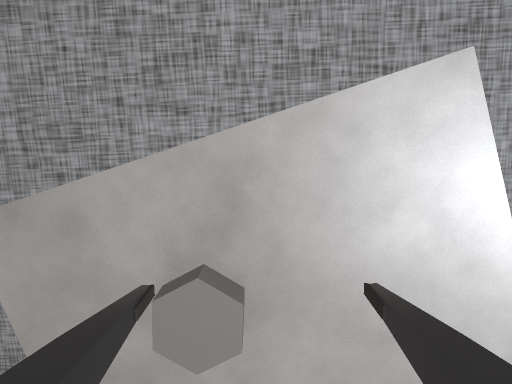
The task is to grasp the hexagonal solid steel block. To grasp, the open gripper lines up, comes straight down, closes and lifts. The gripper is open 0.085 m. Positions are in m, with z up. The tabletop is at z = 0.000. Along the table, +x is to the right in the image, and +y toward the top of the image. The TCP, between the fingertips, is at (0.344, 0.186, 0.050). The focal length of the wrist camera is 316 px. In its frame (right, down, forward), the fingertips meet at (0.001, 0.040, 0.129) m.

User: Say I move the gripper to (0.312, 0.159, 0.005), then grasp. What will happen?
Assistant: It's held firmly, and lifts cleanly.
